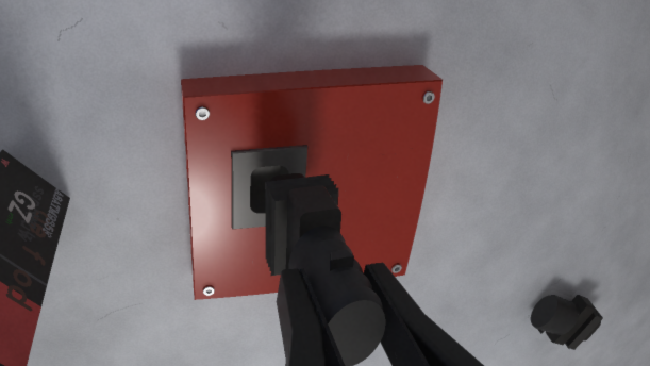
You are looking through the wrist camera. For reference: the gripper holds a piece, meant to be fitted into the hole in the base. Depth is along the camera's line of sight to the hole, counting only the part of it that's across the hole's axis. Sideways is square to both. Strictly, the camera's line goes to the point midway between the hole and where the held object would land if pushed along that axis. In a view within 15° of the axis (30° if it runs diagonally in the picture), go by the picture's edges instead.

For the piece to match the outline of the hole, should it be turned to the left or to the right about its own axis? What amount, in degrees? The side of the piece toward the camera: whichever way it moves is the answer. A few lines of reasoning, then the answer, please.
Across its tip, its midline runs from (268, 200) to (304, 195)
Matched to the hole, that would run from (268, 199) to (304, 196)
So it's rolled about 1° to the left
=> right, 1 deg
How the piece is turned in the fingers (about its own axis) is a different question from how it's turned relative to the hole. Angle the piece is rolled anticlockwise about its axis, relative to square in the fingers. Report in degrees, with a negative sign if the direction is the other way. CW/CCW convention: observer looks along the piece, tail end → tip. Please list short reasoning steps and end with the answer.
Across its tip, its midline runs from (268, 200) to (304, 195)
Square in the fingers, that would run from (268, 198) to (304, 197)
So it's rolled about 6° anticlockwise
=> 6
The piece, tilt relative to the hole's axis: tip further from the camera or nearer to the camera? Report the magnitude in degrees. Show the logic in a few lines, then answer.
If it were straight, the piece would be seen about 36° from end-on
It's seen about 31° from end-on
Its tail end leans 36 - 31 = 5° nearer to the camera, so its tip points further from the camera
=> further, 5 deg
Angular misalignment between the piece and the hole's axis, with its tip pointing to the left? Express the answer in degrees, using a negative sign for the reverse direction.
3
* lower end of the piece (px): (286, 198)
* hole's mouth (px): (269, 190)
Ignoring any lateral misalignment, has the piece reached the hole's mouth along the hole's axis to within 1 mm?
no
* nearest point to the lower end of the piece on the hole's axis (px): (272, 200)
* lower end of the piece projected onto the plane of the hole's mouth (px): (282, 187)
